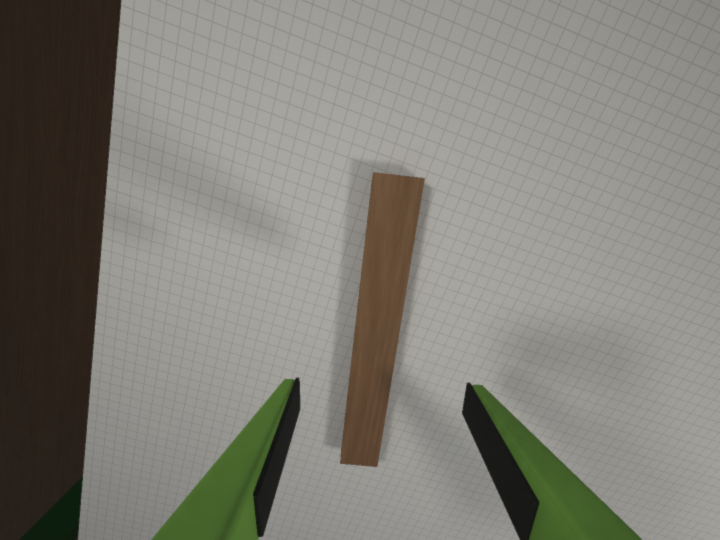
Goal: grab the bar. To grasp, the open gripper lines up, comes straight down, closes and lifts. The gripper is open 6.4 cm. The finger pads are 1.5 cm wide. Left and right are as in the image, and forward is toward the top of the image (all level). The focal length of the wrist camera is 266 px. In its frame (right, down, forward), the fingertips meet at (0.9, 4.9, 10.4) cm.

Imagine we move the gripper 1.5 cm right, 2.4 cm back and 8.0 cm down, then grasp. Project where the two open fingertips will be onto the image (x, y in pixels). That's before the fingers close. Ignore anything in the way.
(349, 340) and (440, 342)

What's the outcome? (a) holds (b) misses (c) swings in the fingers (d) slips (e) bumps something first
a

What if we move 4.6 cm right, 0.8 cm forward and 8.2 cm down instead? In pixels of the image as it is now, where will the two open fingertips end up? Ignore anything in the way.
(394, 297) and (489, 300)
